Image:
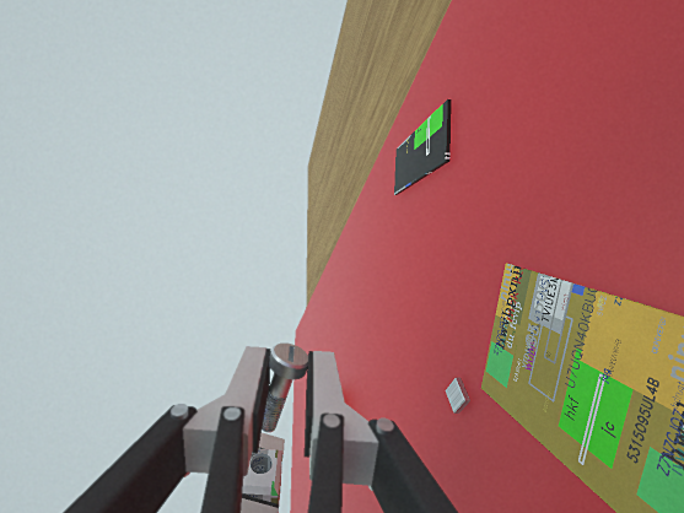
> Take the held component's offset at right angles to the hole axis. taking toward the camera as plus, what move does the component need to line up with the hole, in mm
-3.4 mm
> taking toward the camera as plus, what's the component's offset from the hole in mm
+3.4 mm
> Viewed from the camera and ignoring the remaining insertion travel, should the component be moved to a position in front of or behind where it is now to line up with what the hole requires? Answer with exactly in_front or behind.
behind
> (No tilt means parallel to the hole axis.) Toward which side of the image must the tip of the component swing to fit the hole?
Right
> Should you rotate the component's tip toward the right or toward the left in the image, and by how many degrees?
Toward the right, 14.7°
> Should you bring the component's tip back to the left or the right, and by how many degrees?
The right, 14.7°
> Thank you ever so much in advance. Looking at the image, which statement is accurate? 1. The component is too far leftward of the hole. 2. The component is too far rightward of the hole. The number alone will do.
2
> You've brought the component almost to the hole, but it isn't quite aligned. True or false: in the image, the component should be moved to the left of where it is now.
True
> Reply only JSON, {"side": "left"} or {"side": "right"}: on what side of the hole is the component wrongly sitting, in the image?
{"side": "right"}
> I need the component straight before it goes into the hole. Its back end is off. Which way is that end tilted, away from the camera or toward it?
Away from the camera.
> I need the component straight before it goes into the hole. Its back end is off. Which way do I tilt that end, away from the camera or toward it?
Toward the camera.
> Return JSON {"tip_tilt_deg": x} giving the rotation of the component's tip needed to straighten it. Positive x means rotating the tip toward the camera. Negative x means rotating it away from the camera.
{"tip_tilt_deg": -2.8}
